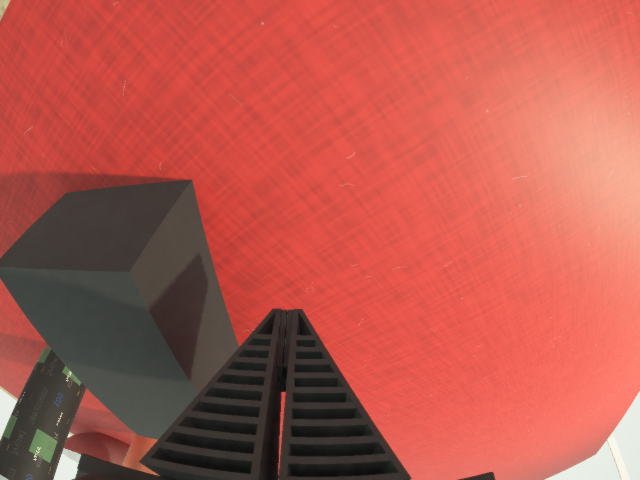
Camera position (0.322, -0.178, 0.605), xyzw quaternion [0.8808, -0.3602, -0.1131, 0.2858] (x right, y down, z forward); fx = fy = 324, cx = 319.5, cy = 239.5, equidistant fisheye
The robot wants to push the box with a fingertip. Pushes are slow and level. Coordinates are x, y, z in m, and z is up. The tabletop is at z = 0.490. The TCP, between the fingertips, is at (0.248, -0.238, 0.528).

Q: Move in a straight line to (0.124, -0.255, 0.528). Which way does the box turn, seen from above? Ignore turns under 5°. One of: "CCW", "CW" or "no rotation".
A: CW
